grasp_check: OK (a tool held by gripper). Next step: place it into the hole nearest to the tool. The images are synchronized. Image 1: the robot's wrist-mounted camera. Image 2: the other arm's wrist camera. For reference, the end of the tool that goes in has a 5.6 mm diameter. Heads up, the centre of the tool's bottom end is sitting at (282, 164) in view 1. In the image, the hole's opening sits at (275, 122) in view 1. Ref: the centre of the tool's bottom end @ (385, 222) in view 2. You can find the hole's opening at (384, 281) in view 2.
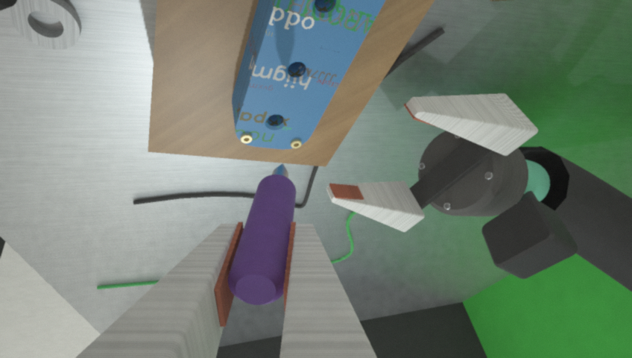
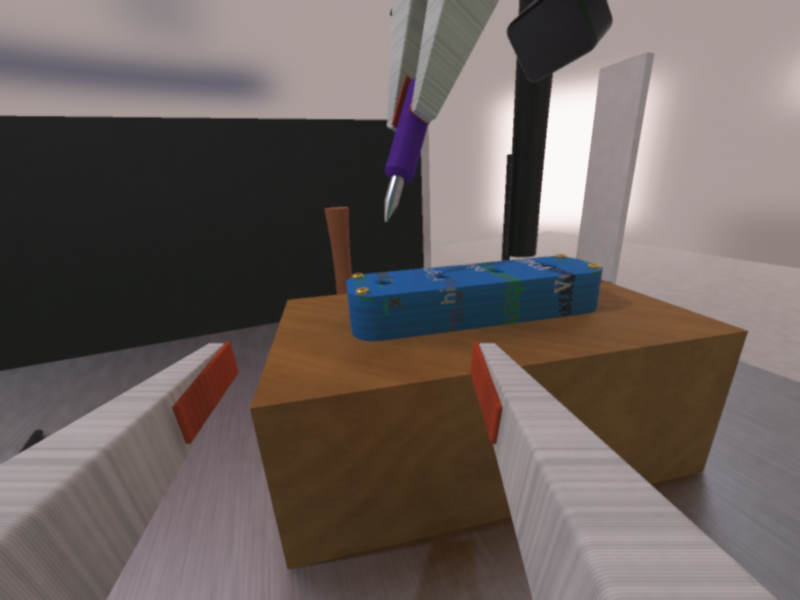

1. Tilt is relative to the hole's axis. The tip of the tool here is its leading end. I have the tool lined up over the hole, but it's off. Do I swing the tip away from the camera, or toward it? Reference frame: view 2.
Away from the camera.
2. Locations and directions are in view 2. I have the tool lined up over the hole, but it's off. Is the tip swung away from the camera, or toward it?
Toward the camera.
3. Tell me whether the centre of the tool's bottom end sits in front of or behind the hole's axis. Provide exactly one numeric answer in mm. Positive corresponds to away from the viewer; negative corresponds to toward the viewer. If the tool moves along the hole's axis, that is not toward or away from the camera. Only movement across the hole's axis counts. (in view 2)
+2.4
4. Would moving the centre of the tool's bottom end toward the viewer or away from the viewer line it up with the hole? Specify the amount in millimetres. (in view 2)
Toward, 2.4 mm
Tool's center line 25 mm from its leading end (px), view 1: (275, 198)
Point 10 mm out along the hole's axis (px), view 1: (279, 140)
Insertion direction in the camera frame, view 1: [-0.22, -0.81, 0.55]
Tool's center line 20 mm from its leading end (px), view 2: (398, 176)
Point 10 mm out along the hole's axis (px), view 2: (383, 258)
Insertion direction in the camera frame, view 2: [0.05, 0.94, 0.33]
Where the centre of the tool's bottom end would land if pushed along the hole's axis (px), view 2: (389, 279)
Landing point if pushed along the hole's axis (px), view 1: (272, 117)
